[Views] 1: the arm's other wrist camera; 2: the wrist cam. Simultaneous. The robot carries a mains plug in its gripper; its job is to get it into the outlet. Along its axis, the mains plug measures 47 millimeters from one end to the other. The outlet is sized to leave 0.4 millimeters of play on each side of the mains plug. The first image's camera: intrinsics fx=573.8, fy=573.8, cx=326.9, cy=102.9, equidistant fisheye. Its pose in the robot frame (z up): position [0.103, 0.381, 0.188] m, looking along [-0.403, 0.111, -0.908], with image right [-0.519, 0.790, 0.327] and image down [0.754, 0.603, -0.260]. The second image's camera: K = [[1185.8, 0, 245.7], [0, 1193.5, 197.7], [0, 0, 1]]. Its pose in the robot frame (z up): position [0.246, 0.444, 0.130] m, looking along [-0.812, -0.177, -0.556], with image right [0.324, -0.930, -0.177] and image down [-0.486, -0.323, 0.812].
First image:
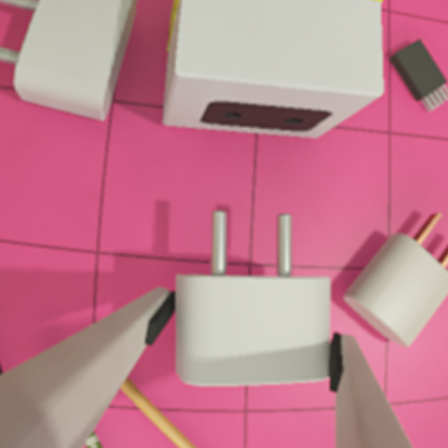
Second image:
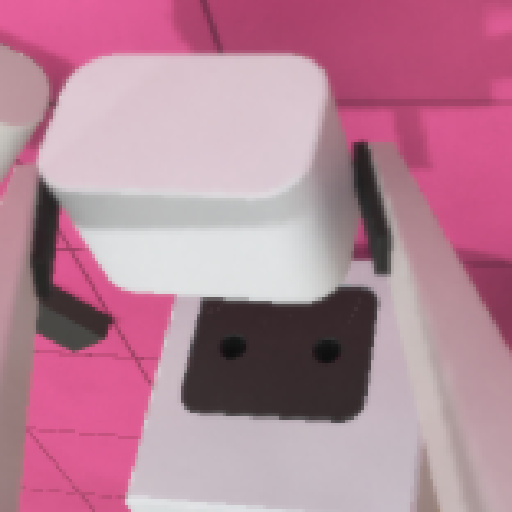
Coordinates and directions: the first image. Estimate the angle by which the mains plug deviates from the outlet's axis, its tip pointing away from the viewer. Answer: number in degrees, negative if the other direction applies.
+1
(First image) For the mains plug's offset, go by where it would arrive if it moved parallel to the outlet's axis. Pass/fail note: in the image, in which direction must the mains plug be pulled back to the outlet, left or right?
Right
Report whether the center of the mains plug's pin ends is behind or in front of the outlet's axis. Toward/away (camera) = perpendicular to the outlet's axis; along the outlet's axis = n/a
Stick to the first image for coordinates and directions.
in front
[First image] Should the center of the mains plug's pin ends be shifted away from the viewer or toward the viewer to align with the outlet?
away
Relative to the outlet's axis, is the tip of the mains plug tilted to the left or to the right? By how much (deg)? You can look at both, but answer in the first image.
left, 1°
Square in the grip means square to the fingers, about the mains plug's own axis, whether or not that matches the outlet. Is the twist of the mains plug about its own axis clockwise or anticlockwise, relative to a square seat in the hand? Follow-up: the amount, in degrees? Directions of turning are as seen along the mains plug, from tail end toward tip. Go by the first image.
clockwise, 17°
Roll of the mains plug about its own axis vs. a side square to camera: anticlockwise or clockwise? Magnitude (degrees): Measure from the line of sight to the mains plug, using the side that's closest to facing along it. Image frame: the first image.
clockwise, 14°
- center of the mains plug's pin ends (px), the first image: (252,212)
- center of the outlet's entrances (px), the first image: (263,118)
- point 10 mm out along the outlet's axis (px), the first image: (262,150)
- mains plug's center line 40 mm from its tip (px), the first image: (252,354)
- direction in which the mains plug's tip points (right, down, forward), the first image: [-0.01, -0.96, 0.29]
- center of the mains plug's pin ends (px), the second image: (258,287)
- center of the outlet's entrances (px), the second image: (279,348)
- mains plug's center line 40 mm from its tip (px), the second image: (193,147)
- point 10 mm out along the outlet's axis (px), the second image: (268,322)
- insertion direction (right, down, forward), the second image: [0.24, 0.58, 0.78]
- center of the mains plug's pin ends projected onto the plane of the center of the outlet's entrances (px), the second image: (293,367)
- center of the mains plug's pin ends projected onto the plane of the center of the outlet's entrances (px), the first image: (255,113)
